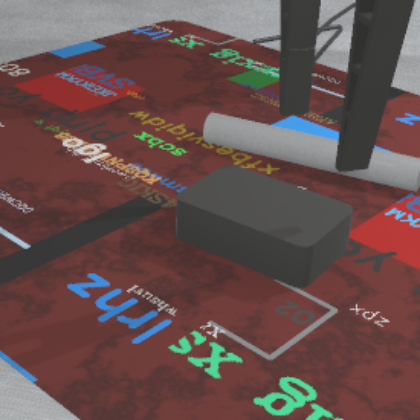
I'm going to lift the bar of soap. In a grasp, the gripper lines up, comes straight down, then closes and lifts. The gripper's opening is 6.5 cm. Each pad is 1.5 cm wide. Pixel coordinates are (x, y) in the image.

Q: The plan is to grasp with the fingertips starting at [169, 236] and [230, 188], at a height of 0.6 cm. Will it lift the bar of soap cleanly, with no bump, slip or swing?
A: Yes.
